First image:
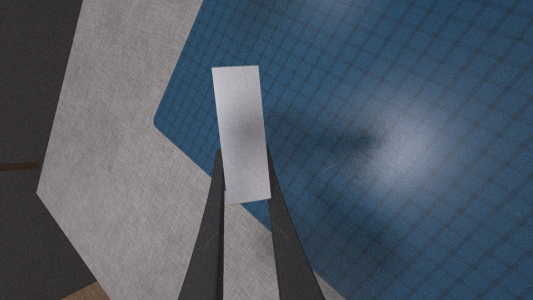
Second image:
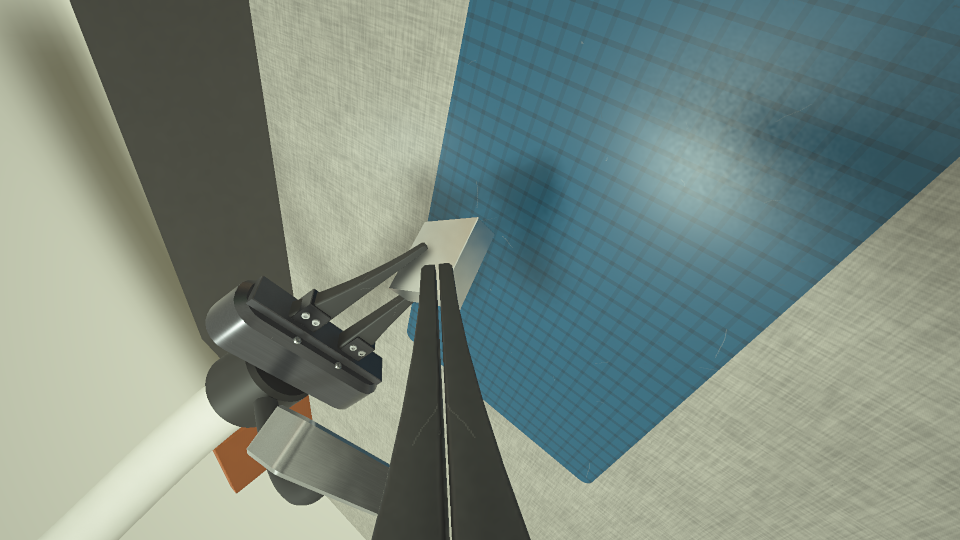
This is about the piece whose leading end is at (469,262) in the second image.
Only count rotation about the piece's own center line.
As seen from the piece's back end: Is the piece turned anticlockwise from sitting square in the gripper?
No
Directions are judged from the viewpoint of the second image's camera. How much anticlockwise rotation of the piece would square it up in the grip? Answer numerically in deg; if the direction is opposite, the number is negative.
-6.6
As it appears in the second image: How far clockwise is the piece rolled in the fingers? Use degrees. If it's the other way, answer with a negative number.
-6.6
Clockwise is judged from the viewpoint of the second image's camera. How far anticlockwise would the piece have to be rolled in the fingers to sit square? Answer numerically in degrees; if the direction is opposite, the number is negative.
-6.6
